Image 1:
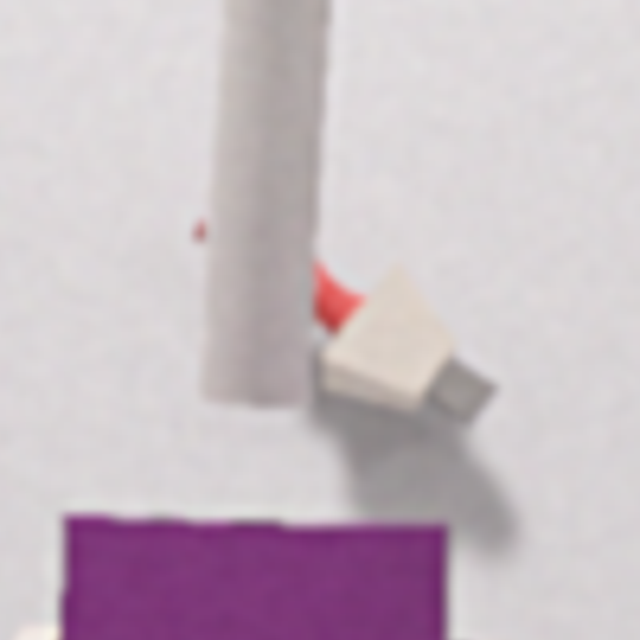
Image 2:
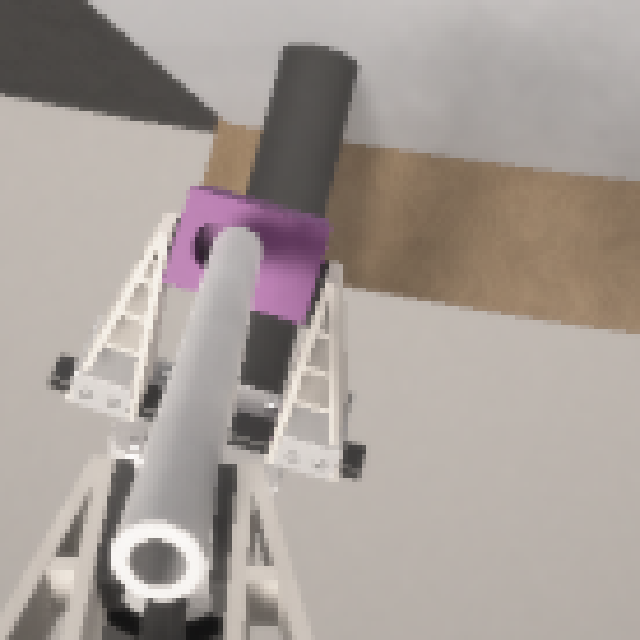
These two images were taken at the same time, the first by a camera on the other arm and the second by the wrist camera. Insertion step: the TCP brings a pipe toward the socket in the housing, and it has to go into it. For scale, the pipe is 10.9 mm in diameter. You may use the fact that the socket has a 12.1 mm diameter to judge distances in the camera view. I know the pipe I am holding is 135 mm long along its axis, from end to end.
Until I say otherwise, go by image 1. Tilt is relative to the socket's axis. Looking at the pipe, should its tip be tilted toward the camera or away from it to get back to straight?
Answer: toward
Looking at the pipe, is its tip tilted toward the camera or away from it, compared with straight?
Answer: away
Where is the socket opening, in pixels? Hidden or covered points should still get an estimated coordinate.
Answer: (194, 518)
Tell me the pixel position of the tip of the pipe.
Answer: (252, 399)
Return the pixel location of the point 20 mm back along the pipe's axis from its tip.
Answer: (264, 194)
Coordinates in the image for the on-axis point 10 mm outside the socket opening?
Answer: (197, 414)
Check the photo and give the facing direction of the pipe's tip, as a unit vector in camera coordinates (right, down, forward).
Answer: [-0.05, 0.99, -0.16]
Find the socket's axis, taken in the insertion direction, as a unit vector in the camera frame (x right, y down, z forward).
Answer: [0.00, 0.94, -0.35]
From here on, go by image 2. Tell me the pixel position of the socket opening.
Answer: (217, 247)
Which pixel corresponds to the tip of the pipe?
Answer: (237, 250)
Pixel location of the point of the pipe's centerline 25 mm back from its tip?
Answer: (229, 283)
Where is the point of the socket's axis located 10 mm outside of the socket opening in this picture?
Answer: (214, 250)
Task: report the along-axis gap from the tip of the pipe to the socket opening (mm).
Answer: 12
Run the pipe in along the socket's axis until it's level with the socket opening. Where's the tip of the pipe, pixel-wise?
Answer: (240, 246)
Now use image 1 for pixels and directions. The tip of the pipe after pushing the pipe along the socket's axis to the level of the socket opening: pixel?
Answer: (250, 520)
